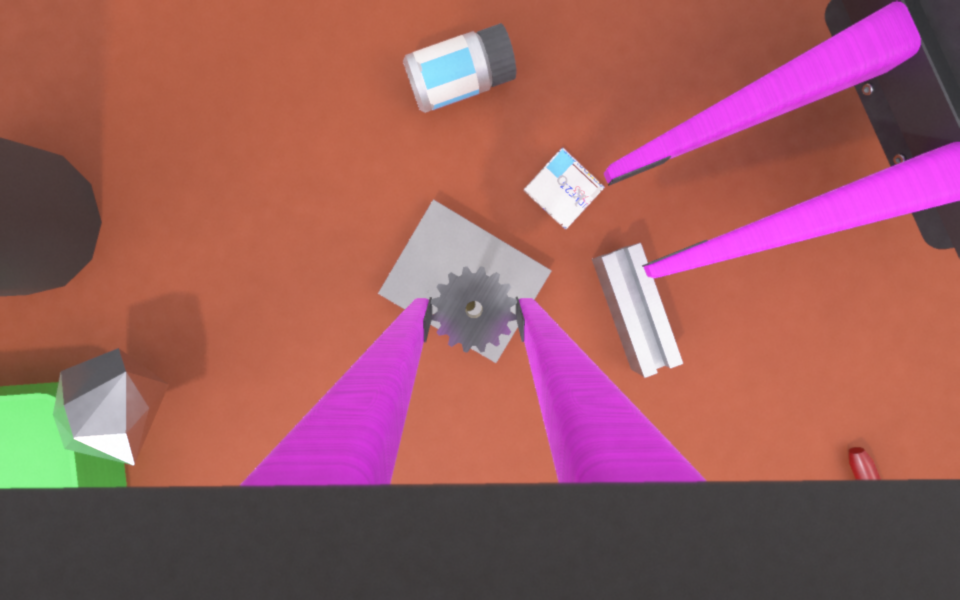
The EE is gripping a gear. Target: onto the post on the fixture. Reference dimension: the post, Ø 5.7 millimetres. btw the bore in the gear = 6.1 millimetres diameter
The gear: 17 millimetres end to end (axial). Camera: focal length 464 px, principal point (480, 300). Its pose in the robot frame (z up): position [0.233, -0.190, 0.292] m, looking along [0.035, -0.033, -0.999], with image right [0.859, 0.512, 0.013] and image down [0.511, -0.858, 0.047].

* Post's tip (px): (468, 304)
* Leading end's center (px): (473, 307)
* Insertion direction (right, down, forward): [-0.01, -0.05, 1.00]
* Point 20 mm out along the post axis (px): (468, 307)
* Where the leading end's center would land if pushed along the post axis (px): (473, 306)
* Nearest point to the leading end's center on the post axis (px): (468, 305)
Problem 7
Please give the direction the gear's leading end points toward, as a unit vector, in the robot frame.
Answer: [0.00, -0.01, -1.00]
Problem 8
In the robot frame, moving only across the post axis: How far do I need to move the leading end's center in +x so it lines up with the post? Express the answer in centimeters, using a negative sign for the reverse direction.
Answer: -0.2
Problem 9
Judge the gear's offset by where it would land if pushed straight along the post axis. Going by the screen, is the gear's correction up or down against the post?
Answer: The correction is up on the screen.
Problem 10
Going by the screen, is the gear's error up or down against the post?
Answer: The error is down on the screen.
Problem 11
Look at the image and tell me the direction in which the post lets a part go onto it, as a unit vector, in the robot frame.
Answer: [0.00, 0.00, -1.00]
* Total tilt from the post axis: 1 degree
